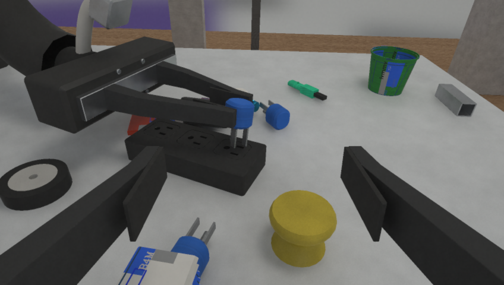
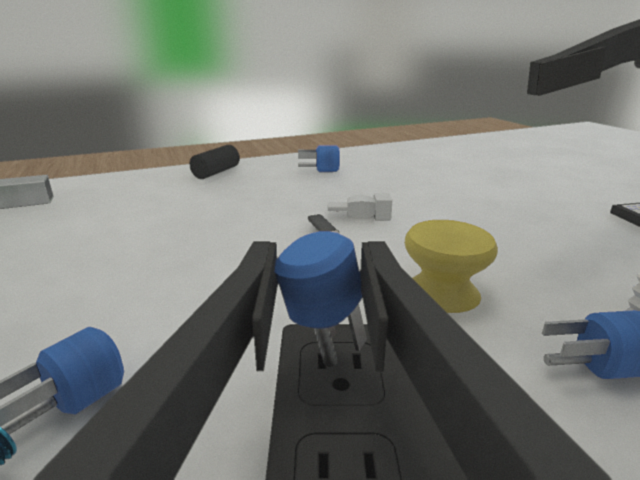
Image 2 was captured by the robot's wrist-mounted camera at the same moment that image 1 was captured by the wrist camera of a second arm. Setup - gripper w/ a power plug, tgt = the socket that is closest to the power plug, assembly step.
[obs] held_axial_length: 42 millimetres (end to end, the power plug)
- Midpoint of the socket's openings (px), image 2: (340, 370)
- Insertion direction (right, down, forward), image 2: [0.00, 0.90, 0.43]
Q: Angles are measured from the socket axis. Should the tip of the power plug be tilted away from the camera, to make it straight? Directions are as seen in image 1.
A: Yes
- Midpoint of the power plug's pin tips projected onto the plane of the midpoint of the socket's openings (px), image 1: (235, 149)
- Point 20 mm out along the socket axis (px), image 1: (232, 130)
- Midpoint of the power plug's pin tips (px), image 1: (235, 144)
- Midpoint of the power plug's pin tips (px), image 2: (339, 351)
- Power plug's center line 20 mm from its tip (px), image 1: (237, 124)
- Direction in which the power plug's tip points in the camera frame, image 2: [0.22, 0.88, 0.41]
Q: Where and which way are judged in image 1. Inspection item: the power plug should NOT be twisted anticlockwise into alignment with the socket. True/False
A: False
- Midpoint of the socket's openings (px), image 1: (232, 148)
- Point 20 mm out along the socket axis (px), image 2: (341, 324)
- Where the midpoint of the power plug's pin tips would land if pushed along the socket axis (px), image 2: (338, 364)
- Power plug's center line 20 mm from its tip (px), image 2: (326, 305)
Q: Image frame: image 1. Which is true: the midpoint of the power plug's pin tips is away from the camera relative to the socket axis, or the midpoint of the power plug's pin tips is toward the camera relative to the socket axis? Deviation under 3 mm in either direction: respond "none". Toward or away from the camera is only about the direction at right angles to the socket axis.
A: none
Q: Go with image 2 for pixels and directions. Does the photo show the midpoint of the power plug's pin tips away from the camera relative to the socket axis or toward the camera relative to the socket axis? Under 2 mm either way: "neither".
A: Away
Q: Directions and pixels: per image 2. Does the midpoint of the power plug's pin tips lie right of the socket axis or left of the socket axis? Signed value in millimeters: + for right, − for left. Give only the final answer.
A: -0.6
